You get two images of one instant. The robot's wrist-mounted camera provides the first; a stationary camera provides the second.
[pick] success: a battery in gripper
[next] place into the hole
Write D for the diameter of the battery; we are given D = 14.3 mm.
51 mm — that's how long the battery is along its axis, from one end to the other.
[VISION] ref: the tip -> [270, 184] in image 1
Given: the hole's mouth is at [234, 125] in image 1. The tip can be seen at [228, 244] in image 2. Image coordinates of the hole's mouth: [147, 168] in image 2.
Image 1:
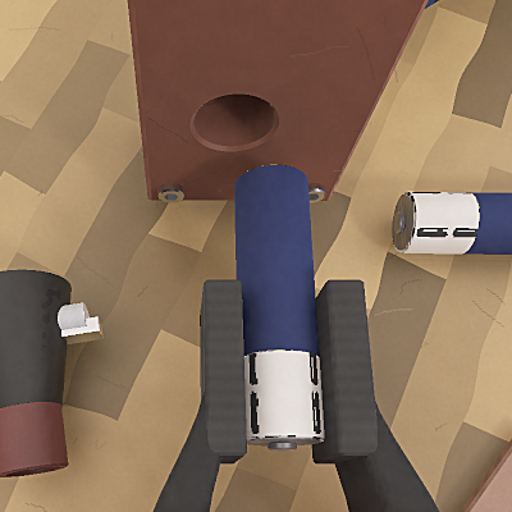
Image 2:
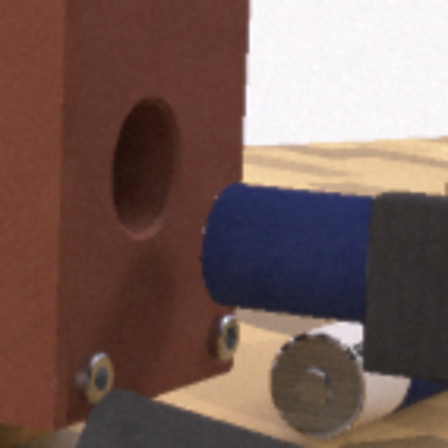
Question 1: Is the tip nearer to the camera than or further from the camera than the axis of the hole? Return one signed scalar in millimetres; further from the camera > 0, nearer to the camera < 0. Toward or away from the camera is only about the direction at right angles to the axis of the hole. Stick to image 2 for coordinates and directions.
+9.0

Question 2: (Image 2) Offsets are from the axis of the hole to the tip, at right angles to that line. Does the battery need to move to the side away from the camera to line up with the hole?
No

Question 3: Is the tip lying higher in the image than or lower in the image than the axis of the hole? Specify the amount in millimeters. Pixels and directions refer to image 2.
lower, 7.6 mm

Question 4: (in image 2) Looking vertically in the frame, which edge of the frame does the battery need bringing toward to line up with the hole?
The top edge

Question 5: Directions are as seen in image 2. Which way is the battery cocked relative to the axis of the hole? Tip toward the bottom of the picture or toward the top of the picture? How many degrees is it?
0°
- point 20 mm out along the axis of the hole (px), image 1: [237, 223]
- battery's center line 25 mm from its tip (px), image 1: [276, 304]
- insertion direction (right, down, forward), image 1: [0.00, -0.96, 0.27]
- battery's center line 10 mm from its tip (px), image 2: [305, 253]
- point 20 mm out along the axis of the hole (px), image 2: [305, 183]
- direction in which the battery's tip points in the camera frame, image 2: [-0.85, -0.18, 0.50]
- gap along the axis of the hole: 6.7 mm
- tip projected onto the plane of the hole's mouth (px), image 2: [177, 238]
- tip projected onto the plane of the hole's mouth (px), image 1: [269, 154]

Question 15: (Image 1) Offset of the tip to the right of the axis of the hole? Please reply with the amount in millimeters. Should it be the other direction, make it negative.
+6.4

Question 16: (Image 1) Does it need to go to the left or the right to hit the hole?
left
